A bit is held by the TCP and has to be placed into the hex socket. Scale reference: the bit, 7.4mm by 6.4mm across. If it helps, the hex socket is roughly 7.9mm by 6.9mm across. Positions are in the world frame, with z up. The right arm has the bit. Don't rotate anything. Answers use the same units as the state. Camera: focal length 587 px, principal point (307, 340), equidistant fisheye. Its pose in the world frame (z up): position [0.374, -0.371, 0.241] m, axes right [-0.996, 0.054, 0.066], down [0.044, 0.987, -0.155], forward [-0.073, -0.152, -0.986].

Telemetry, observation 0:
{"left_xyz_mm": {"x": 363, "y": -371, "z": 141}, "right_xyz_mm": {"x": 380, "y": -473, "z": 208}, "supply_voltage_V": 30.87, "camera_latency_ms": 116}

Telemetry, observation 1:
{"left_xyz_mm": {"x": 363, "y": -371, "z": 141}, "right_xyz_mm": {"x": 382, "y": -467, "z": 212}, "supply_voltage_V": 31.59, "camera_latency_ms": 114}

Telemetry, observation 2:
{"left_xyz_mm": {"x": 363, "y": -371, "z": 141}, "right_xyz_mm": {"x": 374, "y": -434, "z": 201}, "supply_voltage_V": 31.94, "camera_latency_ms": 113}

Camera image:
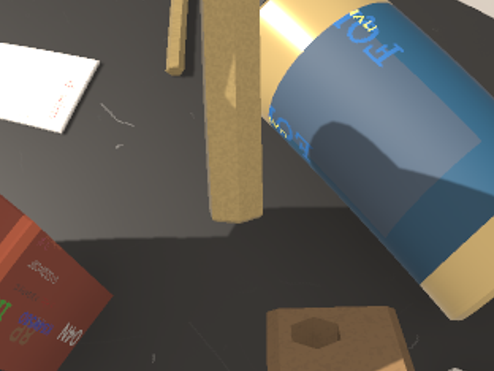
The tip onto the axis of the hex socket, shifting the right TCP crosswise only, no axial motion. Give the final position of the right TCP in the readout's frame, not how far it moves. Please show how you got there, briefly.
Now at {"x": 374, "y": -434, "z": 201}
Move by {"x": -10, "y": 1, "z": 1}
x: 374 - 10 = 364
y: -434 + 1 = -433
z: 201 + 1 = 202
So: {"x": 364, "y": -433, "z": 202}
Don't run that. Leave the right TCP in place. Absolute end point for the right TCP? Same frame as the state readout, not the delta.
{"x": 374, "y": -434, "z": 201}
